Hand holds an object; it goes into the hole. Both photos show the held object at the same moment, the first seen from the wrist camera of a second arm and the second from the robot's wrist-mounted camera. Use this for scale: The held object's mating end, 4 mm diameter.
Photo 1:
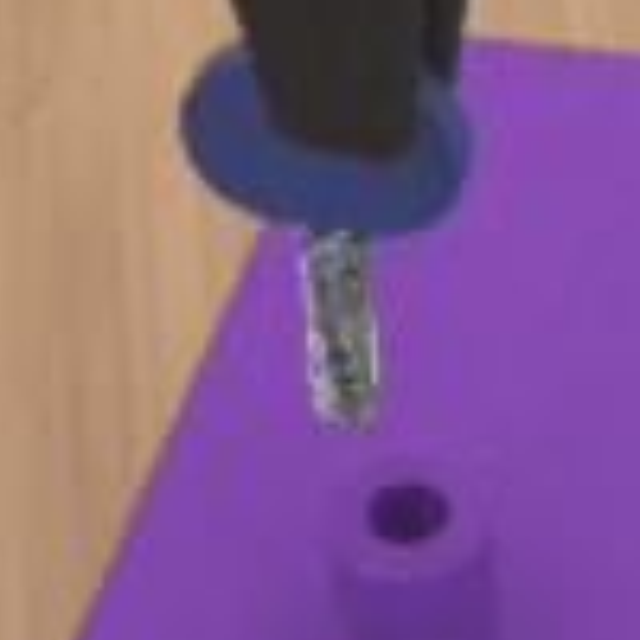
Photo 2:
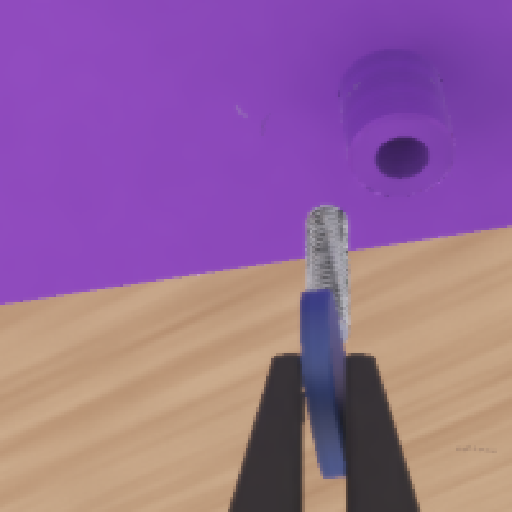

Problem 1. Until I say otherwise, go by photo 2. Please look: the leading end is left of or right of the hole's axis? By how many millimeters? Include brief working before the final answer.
Leading end at x=327, y=219, hole at x=402, y=157
Gap along the axis ≈ 0.3 mm
Pushed straight in, it lands at x=326, y=217
Its miss has a component of 83.2 px left
Scale that way ≈ 10.68 px/mm
Offset = 83.2 / 10.68 = 7.8 mm
So: left, 7.8 mm

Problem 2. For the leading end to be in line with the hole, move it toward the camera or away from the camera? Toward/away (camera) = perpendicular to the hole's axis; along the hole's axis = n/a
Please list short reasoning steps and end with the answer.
Photo 2: leading end at x=327, y=219, hole at x=402, y=157
Photo 1: leading end at x=346, y=404, hole at x=407, y=512
Let g be the gap along the axis, d the offset away from photo 2's camera, and s the offset to the right in photo 2
s ≈ -7.8 mm
In photo 2 it looks 4.4 mm out along the axis: 0.66 g + 0.75 d + 0.03 s = 4.4
In photo 1 it looks -2.9 mm across the axis (right is positive): -0.94 d - 0.35 s = -2.9
Solving: g = 0.2 mm, d = 6.0 mm
So: toward

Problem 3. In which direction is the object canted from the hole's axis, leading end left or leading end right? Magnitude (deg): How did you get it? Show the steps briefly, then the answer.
Leading end at x=327, y=219
20 mm back along its center line: x=328, y=384
If it were straight, that would be at x=345, y=384
The difference has a component of 17.3 px left
At about 11.97 px/mm, that's 17.3 / 11.97 = 1.4 mm
Its tail end leans asin(1.4 / 20) = 4° that way, so its leading end points right
So: right, 4°

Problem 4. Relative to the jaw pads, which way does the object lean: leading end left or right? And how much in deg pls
0°
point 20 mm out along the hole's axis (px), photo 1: x=376, y=259
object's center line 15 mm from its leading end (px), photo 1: x=330, y=208
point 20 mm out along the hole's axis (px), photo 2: x=431, y=318
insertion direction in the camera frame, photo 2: [-0.06, -0.52, 0.85]
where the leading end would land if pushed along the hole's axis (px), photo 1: x=347, y=407
